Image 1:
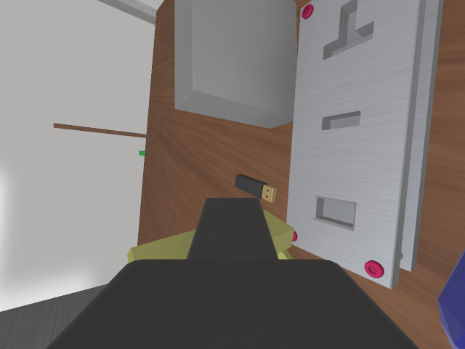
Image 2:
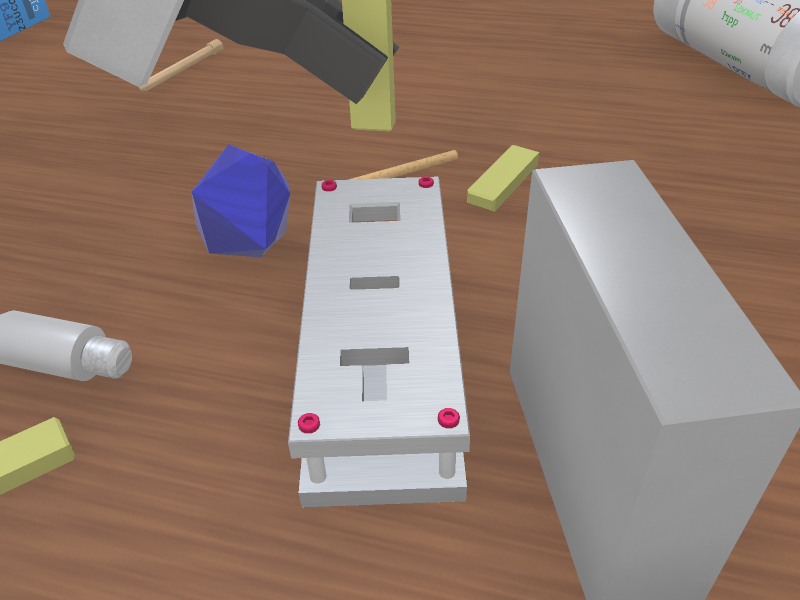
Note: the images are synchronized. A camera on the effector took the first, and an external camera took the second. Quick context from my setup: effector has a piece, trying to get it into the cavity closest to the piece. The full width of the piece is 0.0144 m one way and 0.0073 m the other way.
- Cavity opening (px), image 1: [332, 211]
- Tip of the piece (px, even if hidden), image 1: [278, 226]
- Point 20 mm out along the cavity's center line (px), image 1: [306, 216]
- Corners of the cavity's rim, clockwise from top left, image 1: [315, 197], [353, 204], [351, 228], [314, 217]
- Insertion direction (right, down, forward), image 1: [0.82, 0.01, 0.57]
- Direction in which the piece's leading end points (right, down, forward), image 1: [0.82, -0.10, 0.56]
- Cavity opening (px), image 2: [374, 212]
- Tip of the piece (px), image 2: [373, 127]
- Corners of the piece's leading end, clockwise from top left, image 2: [358, 123], [392, 125], [389, 131], [355, 129]
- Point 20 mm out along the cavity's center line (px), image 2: [371, 166]
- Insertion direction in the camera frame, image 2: [0.03, 0.74, 0.67]
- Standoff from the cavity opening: 34 mm
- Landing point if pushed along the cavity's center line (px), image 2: [378, 208]
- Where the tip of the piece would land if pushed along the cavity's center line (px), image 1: [328, 216]
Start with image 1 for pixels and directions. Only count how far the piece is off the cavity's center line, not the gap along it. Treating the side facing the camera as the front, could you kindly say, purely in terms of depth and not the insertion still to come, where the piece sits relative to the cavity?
Behind it
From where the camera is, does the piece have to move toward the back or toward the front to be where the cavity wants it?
front
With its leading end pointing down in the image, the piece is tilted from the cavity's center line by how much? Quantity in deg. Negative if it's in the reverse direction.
-6
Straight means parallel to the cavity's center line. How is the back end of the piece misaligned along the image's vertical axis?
Tilted down
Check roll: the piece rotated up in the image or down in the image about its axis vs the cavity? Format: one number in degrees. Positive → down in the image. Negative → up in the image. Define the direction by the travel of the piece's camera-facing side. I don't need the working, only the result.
13
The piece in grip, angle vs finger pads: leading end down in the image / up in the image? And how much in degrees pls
6 degrees down
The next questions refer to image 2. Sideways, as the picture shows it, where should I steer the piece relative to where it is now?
Further left
